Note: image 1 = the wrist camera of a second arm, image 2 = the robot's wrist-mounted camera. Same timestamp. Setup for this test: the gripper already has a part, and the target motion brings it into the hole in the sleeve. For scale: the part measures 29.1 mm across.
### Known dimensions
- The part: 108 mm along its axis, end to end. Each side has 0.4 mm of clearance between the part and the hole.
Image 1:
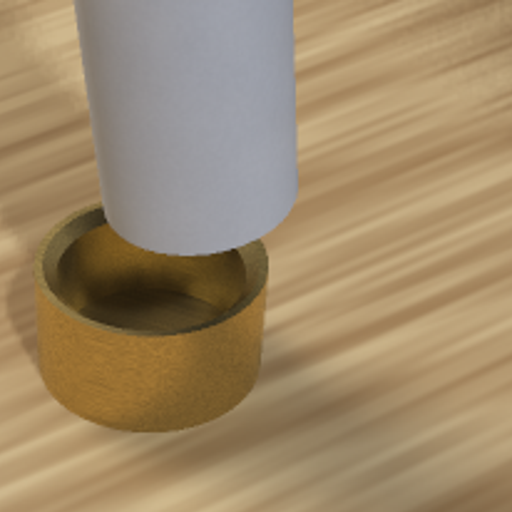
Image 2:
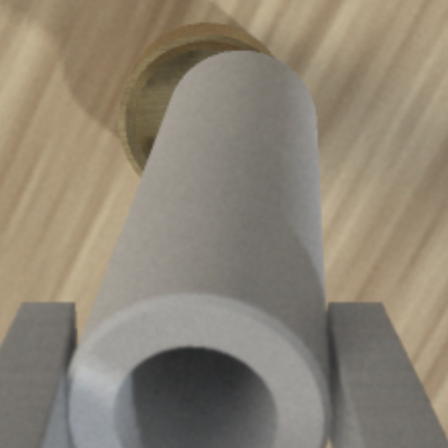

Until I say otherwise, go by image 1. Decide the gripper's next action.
Swing the part's tail end 6° right and 2° to the far side, pivoting on its leading end. Shift the part 7.1 mm left and 0.8 mm to the far side. Then push it straight in.
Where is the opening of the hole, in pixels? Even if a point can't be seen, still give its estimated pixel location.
[151, 262]
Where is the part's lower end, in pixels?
[199, 193]
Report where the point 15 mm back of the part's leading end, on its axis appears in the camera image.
[192, 103]
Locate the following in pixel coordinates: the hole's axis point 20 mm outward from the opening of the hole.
[153, 147]
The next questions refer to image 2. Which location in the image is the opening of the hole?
[207, 122]
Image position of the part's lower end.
[241, 123]
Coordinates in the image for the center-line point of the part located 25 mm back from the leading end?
[234, 165]
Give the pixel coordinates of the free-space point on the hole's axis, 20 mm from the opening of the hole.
[207, 144]
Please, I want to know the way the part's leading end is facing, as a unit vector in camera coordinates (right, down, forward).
[0.08, -0.35, 0.93]
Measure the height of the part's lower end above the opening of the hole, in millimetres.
13.0 mm
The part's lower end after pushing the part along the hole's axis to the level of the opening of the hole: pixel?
[239, 110]
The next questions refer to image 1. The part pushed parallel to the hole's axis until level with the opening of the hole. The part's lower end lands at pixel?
[196, 266]
